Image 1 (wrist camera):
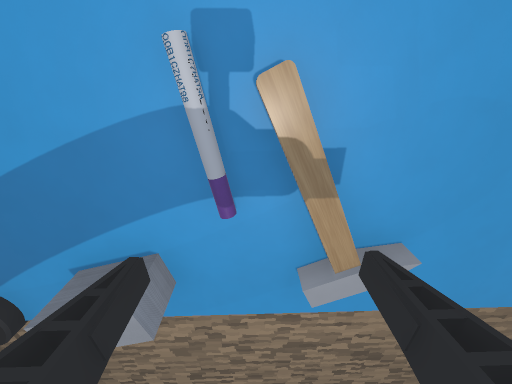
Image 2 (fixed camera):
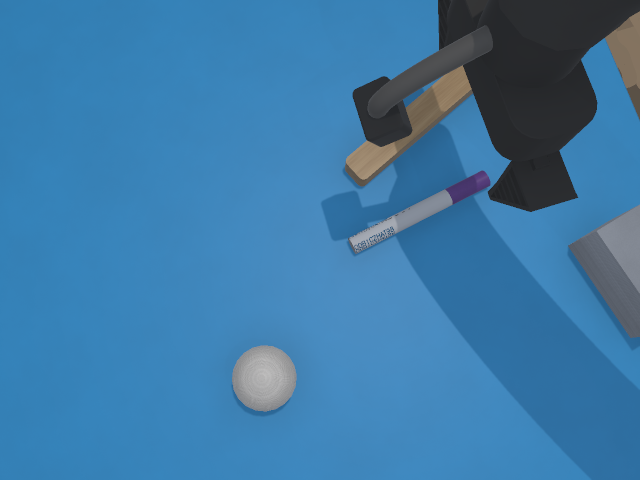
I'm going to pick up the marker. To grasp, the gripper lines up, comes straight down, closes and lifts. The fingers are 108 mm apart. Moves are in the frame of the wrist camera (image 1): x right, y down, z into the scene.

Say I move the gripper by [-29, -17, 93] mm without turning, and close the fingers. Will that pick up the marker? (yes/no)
yes

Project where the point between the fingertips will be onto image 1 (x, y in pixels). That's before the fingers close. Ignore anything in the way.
[225, 213]

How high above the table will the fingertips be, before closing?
5 mm

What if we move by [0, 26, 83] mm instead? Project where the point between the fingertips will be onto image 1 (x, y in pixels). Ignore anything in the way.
[255, 261]

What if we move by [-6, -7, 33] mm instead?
[246, 237]
